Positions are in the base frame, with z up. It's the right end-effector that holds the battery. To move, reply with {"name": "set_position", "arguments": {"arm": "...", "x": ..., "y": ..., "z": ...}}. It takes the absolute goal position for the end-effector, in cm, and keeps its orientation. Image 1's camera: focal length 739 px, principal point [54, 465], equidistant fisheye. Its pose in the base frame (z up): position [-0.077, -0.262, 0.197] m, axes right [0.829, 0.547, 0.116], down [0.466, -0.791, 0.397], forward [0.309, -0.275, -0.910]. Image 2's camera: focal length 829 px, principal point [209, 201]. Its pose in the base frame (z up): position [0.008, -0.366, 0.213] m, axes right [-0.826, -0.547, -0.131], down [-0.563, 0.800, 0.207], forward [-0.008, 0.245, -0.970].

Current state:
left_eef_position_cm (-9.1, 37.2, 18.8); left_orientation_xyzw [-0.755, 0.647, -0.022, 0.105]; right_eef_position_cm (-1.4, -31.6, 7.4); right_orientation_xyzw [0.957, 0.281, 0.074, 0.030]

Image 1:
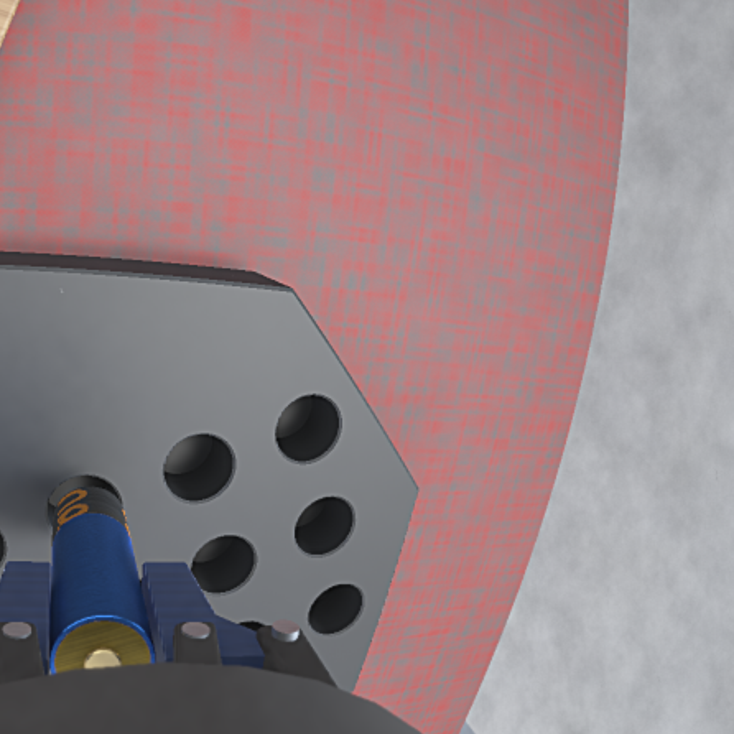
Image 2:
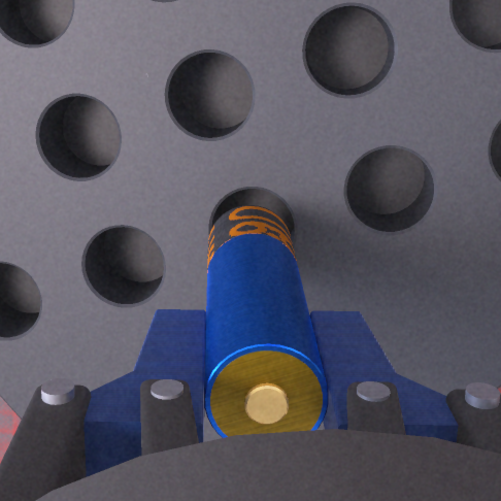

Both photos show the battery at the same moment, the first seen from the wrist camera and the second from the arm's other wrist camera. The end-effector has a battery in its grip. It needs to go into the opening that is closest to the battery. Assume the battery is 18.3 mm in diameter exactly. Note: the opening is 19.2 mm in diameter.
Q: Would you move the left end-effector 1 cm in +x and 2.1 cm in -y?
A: {"name": "set_position", "arguments": {"arm": "left", "x": -8.1, "y": 35.1, "z": 18.8}}
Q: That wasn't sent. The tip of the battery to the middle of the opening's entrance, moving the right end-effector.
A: {"name": "set_position", "arguments": {"arm": "right", "x": -1.3, "y": -31.7, "z": 6.6}}
